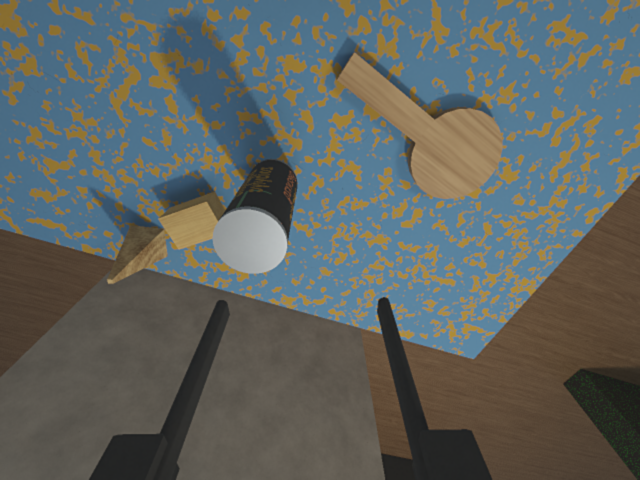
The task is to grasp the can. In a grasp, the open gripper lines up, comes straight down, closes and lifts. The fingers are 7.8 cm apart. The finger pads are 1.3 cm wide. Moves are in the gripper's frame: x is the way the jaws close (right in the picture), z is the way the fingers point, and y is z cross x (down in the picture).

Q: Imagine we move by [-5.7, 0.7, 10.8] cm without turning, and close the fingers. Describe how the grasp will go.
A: A finger hits the can on the way in.

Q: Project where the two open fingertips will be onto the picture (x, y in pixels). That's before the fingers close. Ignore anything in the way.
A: [195, 228] and [287, 226]

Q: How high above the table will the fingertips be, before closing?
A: 9.4 cm

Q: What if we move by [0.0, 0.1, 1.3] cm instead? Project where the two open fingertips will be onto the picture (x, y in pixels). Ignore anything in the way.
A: [234, 294] and [373, 292]

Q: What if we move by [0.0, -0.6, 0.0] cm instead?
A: [227, 300] and [378, 297]
